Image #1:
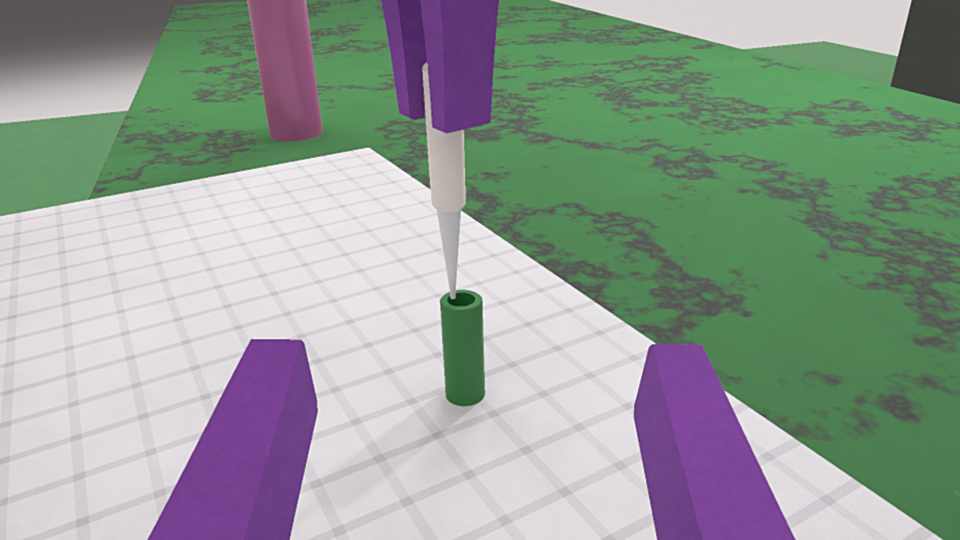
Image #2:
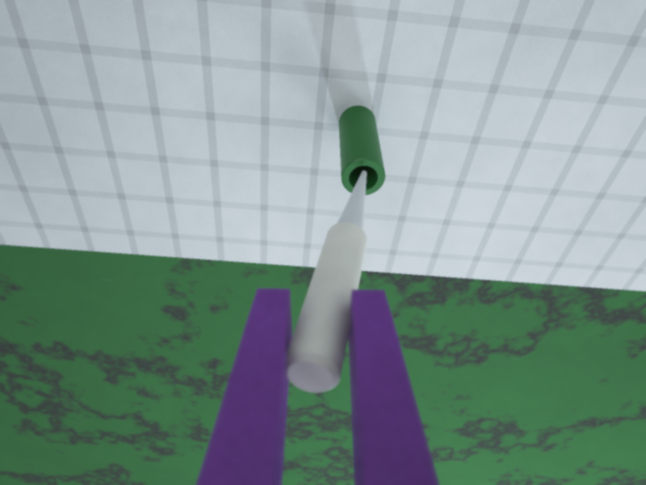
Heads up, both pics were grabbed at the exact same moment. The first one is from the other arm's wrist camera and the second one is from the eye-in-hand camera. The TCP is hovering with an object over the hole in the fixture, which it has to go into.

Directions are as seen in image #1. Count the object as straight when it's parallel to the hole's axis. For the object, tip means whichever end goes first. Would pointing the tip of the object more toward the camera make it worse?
No
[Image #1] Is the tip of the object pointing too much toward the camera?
No
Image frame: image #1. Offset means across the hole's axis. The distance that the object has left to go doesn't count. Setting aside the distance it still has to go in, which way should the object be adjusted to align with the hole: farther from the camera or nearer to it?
Farther
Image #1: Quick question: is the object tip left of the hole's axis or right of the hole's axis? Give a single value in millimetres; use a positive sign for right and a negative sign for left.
-2.6
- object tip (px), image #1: (453, 297)
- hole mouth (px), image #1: (461, 299)
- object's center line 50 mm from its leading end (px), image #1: (446, 162)
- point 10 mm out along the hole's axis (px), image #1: (459, 272)
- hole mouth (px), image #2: (363, 178)
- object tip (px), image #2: (364, 172)
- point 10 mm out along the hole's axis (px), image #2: (365, 196)
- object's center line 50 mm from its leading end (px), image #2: (337, 272)
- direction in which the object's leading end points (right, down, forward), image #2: [0.19, -0.56, 0.81]
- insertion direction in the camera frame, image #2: [0.01, -0.66, 0.75]
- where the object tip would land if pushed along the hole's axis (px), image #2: (363, 169)
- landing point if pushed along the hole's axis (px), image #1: (453, 302)
